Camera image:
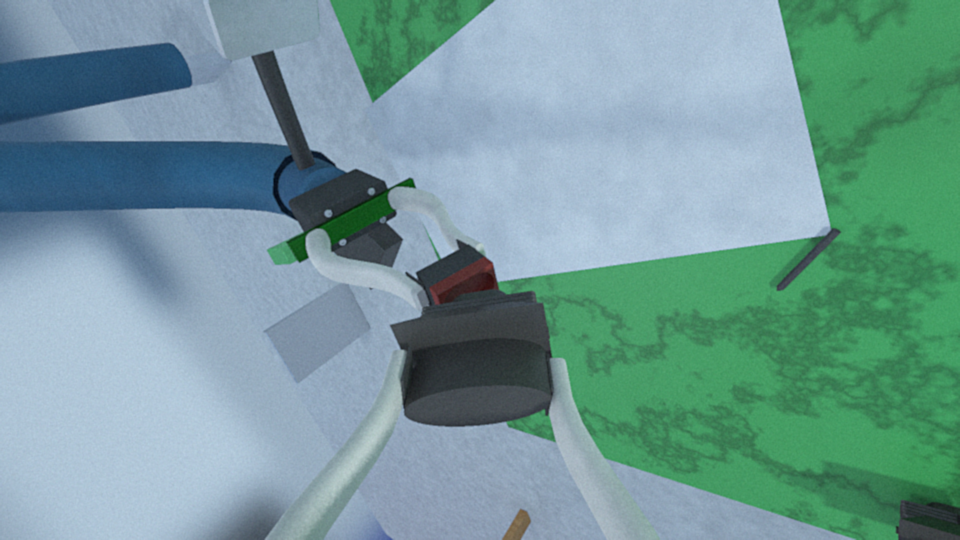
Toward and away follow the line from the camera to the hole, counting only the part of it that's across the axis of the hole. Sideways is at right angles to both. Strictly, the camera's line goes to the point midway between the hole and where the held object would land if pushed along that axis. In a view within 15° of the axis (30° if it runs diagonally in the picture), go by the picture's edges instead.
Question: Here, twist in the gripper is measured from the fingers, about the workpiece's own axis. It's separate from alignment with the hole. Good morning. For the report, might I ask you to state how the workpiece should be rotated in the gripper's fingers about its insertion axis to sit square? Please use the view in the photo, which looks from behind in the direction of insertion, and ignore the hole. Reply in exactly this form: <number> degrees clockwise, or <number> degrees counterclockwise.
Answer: 14.4 degrees clockwise
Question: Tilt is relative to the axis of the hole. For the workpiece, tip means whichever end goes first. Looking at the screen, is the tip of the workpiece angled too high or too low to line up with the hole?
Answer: Too high
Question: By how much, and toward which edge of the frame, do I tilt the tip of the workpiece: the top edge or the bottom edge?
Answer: 29.4° toward the bottom edge
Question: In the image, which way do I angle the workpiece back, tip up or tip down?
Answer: Tip down
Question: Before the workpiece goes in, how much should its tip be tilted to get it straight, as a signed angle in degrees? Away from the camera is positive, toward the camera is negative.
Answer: -18.3°
